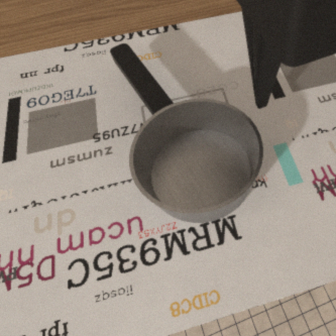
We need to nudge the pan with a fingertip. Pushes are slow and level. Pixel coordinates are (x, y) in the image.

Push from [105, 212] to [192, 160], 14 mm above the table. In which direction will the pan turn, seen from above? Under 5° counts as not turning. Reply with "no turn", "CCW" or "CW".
no turn
